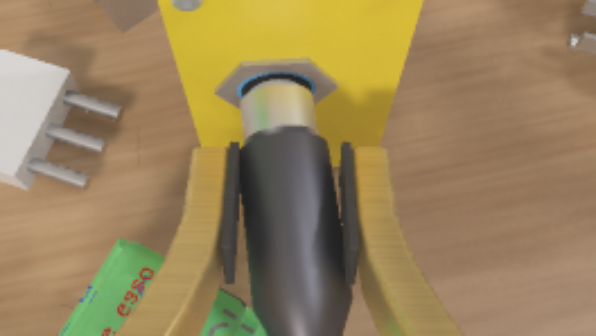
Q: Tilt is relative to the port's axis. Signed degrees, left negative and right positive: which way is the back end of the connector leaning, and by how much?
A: +4°
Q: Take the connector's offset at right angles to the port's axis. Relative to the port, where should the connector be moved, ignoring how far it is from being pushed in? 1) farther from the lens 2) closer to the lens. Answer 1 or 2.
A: 1
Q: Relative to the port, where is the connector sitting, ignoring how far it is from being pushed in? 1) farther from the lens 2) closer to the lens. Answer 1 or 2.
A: 2
